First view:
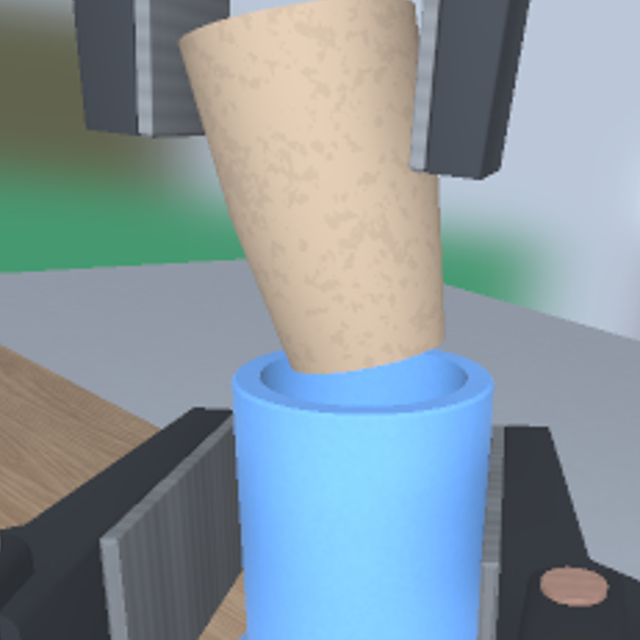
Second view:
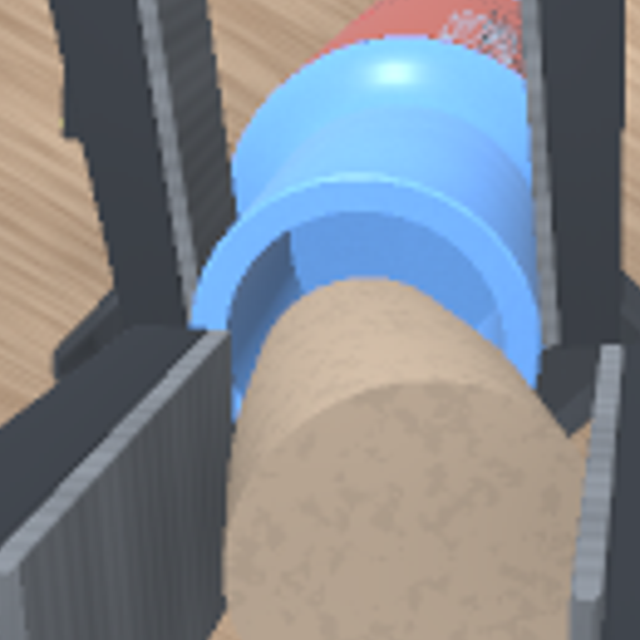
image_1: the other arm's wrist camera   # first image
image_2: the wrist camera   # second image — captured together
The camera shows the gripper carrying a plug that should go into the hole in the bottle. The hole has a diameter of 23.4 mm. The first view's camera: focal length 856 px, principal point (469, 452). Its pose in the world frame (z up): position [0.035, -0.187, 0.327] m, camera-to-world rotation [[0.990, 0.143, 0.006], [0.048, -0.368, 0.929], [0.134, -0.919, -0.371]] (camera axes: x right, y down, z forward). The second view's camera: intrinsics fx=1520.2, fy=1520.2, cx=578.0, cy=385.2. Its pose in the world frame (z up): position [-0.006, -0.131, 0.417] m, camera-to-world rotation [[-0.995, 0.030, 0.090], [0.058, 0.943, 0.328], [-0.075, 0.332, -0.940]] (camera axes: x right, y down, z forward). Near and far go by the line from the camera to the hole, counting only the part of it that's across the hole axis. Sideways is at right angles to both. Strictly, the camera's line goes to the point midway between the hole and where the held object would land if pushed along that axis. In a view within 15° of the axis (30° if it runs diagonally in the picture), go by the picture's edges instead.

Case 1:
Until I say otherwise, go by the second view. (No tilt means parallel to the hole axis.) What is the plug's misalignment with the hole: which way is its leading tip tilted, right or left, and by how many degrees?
Left, 12 degrees
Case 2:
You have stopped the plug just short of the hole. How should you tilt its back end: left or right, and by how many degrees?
Left, 12°
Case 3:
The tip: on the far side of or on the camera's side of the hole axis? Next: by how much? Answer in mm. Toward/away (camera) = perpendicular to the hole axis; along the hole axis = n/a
2.1 mm to the far side
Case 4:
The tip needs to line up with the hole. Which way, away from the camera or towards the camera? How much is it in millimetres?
2.1 mm towards
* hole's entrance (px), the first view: (365, 373)
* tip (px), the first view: (368, 351)
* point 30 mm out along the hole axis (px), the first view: (364, 87)
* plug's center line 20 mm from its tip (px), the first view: (330, 171)
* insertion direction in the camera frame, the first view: [-0.04, 0.93, 0.37]
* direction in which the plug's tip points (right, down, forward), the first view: [0.17, 0.93, 0.33]
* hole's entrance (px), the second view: (365, 347)
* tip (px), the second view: (365, 381)
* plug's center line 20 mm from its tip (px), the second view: (394, 474)
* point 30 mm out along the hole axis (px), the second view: (313, 489)
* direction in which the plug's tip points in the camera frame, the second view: [-0.23, -0.33, 0.91]
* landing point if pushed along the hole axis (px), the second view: (368, 373)
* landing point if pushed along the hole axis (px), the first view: (368, 368)
